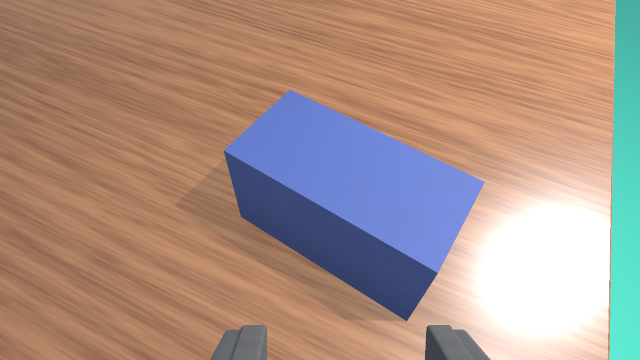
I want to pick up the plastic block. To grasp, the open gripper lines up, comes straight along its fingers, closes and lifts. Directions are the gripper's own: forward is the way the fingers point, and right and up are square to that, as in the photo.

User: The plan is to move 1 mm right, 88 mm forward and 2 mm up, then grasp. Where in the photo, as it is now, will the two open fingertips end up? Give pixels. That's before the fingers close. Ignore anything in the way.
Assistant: [289, 248] and [375, 249]

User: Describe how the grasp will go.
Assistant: A finger hits the plastic block on the way in.

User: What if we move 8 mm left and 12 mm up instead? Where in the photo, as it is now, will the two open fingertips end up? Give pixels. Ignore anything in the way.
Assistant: [237, 316] and [397, 316]
